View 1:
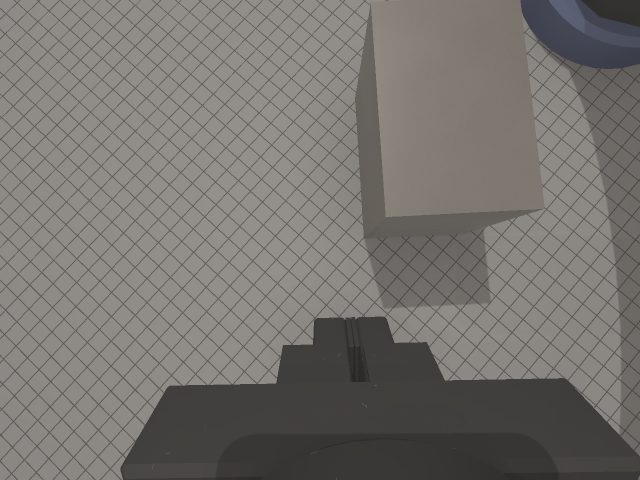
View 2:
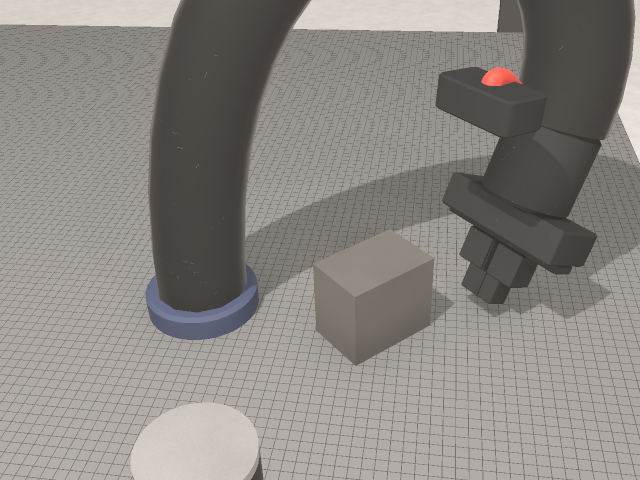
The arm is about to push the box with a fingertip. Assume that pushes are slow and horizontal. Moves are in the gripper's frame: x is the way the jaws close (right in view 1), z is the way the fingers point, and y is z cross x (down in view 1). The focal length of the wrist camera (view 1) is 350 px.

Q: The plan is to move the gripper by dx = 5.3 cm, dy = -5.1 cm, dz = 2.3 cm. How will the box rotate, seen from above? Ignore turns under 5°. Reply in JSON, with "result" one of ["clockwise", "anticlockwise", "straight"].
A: {"result": "anticlockwise"}

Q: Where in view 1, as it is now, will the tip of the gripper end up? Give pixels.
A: [463, 207]

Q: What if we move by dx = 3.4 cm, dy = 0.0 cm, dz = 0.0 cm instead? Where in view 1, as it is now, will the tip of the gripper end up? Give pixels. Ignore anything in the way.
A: [427, 335]

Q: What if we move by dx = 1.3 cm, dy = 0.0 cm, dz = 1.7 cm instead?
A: [375, 316]

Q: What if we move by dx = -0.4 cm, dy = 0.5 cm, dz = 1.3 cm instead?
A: [340, 330]
